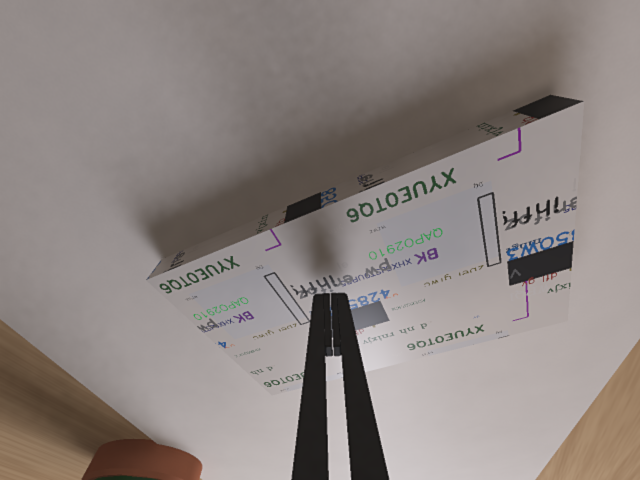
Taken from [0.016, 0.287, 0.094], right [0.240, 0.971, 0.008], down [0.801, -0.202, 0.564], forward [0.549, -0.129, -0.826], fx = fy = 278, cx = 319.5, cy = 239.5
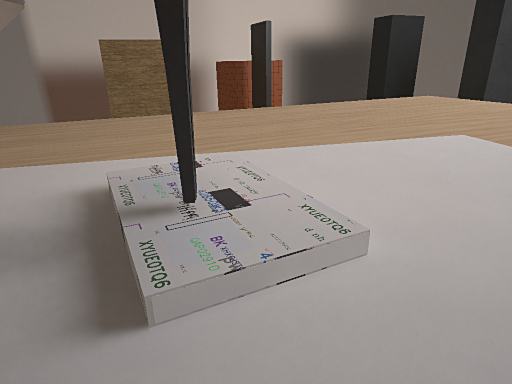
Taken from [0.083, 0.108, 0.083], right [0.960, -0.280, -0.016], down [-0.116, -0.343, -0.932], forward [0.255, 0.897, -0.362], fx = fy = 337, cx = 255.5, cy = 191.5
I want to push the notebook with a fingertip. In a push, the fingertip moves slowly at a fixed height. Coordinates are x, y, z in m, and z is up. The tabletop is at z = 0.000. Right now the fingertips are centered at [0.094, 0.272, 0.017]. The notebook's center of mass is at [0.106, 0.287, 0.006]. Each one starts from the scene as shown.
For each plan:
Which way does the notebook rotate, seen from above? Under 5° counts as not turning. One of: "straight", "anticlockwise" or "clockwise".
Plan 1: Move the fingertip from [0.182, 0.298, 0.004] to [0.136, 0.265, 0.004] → clockwise
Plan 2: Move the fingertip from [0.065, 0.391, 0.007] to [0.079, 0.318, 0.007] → anticlockwise
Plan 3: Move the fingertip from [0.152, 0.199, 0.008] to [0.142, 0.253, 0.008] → anticlockwise
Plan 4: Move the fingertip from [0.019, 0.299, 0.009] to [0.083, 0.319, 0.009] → clockwise
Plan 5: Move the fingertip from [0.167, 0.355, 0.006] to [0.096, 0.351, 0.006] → anticlockwise
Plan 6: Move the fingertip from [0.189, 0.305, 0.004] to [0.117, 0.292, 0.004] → straight
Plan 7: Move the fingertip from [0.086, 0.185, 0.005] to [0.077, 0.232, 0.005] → clockwise
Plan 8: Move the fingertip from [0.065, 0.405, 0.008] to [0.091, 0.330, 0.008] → straight
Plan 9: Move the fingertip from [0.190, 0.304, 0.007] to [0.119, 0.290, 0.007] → straight
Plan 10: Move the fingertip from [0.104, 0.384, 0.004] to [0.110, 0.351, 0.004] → straight
